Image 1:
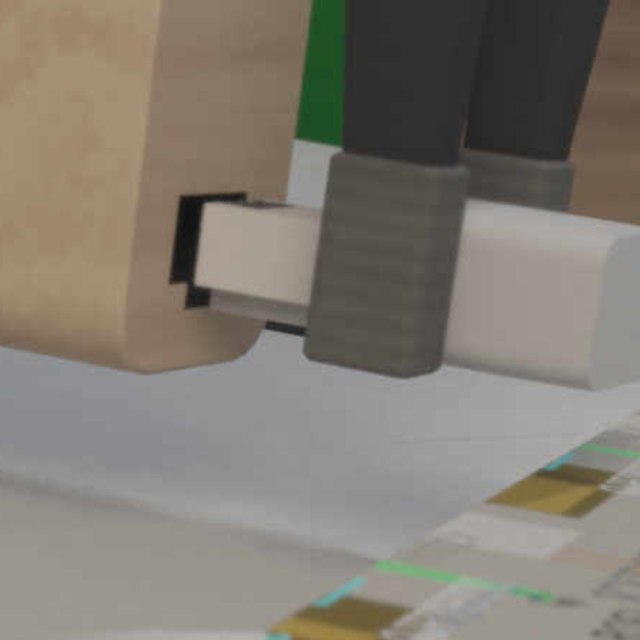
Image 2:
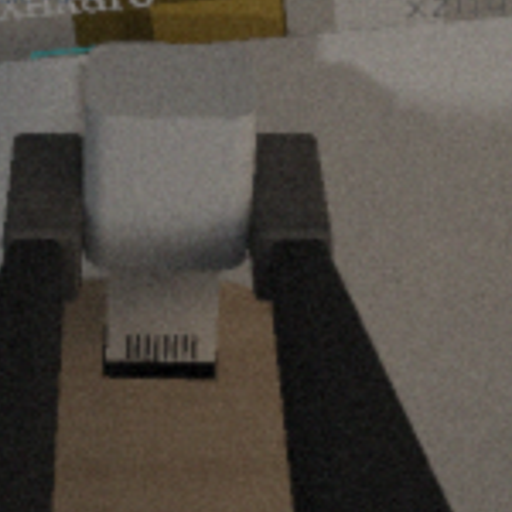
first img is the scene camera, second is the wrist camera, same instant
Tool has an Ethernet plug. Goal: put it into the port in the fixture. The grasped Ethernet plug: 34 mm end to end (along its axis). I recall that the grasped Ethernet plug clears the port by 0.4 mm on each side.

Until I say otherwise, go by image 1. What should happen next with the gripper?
It's lined up and straight, so guide it straight in.
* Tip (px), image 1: [229, 241]
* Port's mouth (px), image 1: [208, 237]
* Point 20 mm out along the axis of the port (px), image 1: [432, 275]
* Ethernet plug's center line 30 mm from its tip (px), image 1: [577, 300]
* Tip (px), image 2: [160, 338]
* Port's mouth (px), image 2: [159, 352]
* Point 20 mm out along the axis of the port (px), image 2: [166, 208]
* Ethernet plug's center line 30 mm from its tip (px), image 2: [169, 115]
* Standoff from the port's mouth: 2 mm
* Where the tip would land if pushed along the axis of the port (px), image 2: [159, 352]
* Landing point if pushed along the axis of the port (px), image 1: [208, 237]
